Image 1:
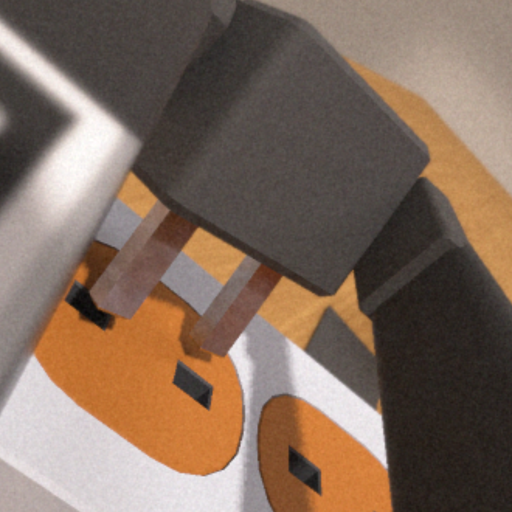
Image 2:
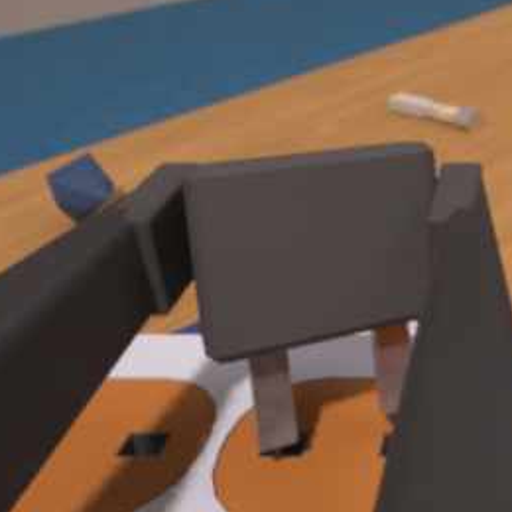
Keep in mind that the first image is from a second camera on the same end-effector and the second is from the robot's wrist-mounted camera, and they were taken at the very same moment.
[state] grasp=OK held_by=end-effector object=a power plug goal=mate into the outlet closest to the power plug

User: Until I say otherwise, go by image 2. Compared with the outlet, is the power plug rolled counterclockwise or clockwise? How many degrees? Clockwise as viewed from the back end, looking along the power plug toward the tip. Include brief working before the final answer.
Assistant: Across its tip, its midline runs from (259, 449) to (414, 405)
Matched to the outlet, that would run from (264, 433) to (416, 419)
So it's rolled about 28° counterclockwise
=> Counterclockwise, 28°
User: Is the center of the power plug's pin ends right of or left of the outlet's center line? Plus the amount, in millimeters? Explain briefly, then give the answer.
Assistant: Tip at (340, 426), outlet at (343, 444)
Gap along the axis ≈ 4.3 mm
Pushed straight in, it lands at (342, 444)
Its miss has a component of 1.0 px left
Scale that way ≈ 5.66 px/mm
Offset = 1.0 / 5.66 = 0.2 mm
=> Left, 0.2 mm
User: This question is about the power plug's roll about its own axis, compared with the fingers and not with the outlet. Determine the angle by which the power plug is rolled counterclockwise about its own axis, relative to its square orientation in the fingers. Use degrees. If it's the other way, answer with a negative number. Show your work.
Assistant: Across its tip, its midline runs from (259, 449) to (414, 405)
Square in the fingers, that would run from (263, 433) to (417, 419)
So it's rolled about 27° counterclockwise
=> +27
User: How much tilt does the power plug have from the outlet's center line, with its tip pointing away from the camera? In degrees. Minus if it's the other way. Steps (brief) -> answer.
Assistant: If it were straight, the power plug would be seen about 47° from end-on
It's seen about 68° from end-on
Its back end leans 68 - 47 = 21° away from the camera, so its tip points toward the camera
=> -21
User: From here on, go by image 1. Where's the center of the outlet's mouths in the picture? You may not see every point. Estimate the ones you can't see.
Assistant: (143, 345)
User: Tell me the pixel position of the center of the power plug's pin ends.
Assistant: (159, 329)
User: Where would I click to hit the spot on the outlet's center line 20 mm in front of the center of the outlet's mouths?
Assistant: (227, 270)
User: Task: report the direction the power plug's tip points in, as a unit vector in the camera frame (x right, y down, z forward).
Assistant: [-0.59, 0.80, -0.07]
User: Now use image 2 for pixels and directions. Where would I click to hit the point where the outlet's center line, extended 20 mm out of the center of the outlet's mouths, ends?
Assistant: (332, 357)
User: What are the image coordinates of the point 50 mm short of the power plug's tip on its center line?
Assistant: (309, 155)
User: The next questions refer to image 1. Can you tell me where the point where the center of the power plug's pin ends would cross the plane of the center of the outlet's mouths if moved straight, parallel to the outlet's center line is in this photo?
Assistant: (142, 345)
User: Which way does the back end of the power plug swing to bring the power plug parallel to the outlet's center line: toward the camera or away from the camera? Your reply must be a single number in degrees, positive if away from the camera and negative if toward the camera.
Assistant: -17
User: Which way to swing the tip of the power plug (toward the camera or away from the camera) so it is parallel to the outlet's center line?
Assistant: Away
